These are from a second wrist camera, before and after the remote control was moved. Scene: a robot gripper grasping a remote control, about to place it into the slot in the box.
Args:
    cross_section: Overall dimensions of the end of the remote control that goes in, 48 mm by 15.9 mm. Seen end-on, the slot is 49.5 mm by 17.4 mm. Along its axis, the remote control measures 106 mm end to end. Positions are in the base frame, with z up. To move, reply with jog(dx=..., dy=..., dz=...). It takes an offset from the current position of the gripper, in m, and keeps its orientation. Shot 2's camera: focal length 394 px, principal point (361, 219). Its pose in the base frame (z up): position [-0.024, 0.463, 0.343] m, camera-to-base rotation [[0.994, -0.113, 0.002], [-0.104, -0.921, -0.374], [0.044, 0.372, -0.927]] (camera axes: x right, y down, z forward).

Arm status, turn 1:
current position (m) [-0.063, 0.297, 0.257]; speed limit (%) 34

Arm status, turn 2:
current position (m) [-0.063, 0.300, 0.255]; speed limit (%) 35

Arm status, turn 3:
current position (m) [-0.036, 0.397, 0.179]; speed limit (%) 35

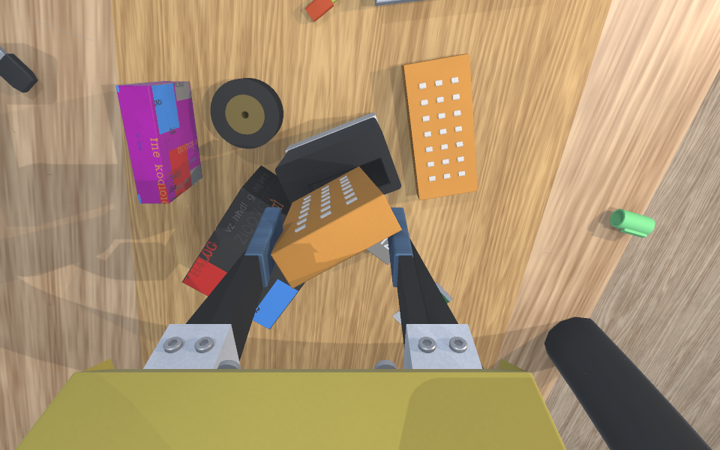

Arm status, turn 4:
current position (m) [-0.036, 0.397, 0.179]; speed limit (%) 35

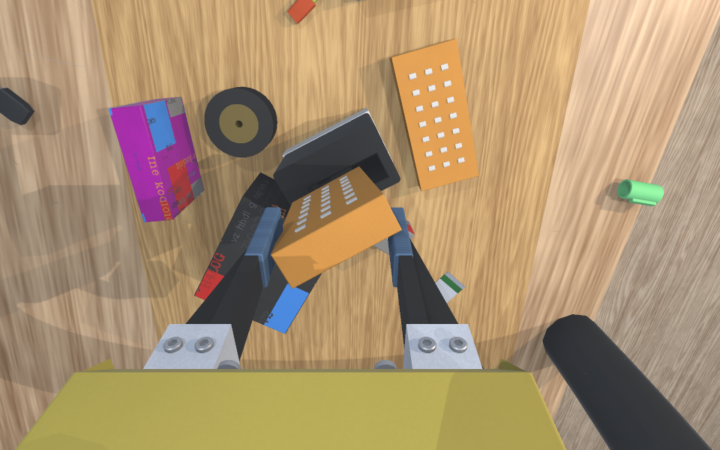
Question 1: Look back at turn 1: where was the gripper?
[-0.063, 0.297, 0.257]

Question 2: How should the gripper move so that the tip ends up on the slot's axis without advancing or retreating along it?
jog(dx=0.011, dy=0.004, dz=0.000)

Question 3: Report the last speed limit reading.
35%

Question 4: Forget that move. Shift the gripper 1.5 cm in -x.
jog(dx=-0.015, dy=0.000, dz=0.000)
